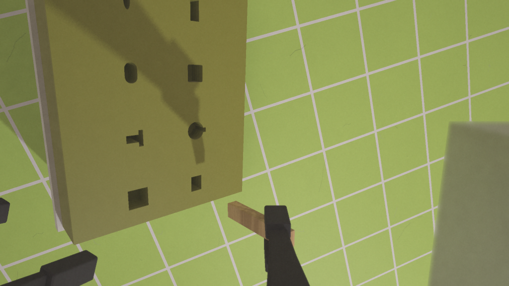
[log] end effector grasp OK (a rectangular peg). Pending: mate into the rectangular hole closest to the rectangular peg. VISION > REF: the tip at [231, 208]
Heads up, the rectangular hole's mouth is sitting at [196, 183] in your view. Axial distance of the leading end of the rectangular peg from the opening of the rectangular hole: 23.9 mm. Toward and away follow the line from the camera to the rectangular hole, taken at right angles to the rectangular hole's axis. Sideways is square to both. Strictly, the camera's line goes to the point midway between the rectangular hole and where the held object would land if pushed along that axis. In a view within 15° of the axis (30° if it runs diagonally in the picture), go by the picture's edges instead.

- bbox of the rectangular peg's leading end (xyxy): [227, 200, 236, 216]
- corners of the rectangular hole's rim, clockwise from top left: [191, 177], [201, 174], [201, 189], [191, 191]
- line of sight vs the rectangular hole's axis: 38°
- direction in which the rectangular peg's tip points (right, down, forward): [-0.64, -0.16, 0.75]
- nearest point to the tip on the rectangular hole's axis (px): [222, 197]
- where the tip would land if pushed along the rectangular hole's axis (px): [205, 193]
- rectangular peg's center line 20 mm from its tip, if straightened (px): [258, 223]

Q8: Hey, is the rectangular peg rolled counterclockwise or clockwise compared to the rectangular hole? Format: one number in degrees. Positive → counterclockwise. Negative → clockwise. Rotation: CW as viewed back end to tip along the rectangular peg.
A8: 0

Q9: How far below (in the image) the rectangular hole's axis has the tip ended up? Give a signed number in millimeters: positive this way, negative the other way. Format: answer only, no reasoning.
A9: 2.5

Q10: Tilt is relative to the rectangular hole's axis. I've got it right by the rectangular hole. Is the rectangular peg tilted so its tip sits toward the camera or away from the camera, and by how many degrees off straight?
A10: Tip away from the camera, 4°

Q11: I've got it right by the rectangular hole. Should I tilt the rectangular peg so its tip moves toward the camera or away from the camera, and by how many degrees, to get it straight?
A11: Tip toward the camera, 4°

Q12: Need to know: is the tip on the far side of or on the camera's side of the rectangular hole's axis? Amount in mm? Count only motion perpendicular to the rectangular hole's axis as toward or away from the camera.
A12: far side, 9.9 mm

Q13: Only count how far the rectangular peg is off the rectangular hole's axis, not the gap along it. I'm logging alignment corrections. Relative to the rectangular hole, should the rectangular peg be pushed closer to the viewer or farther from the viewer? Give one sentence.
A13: It should be pushed closer to the viewer.
